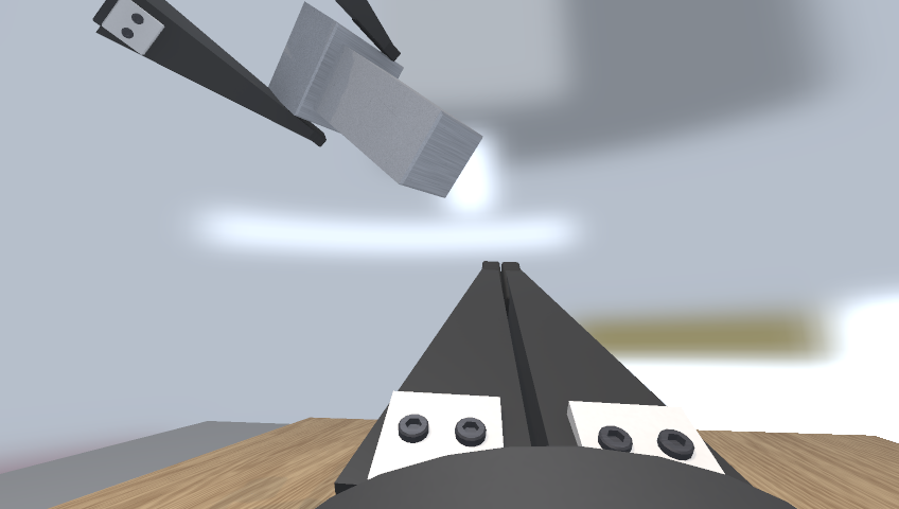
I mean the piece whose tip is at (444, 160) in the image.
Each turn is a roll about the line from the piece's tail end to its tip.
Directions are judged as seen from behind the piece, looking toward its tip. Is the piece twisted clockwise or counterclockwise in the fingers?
clockwise
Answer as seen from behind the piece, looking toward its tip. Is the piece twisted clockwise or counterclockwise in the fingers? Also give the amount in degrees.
13 degrees clockwise
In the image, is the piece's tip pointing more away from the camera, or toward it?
toward
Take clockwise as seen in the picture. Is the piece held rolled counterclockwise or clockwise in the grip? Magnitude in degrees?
13 degrees counterclockwise
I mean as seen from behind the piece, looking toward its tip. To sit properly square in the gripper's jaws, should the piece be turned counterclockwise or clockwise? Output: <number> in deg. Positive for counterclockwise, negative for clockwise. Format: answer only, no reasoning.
13
